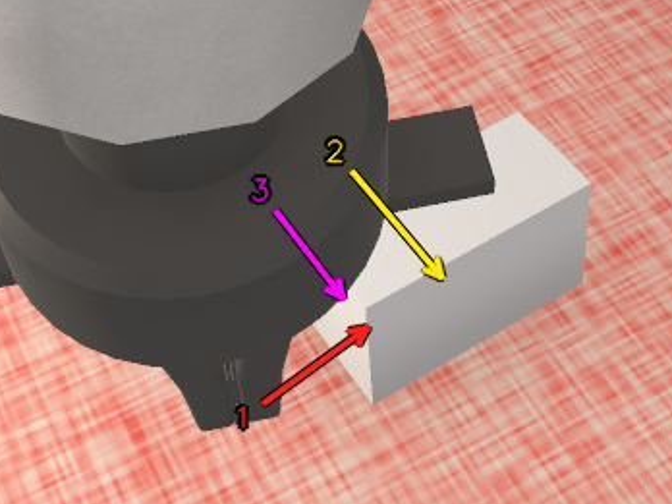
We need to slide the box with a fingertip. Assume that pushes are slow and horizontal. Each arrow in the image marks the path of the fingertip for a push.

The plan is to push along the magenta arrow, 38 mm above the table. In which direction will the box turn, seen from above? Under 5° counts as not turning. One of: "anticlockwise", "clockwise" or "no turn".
anticlockwise
